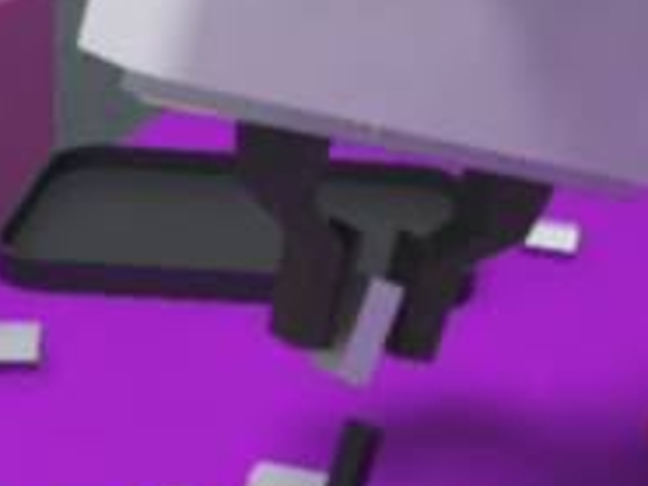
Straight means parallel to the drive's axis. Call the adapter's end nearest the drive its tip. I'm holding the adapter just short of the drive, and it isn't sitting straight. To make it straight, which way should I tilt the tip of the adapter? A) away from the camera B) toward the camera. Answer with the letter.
A

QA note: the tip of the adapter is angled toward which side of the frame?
Left

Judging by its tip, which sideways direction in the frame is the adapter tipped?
Left

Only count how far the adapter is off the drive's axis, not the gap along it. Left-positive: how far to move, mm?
-8.4 mm

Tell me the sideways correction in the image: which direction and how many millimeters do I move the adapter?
Right, 8.4 mm
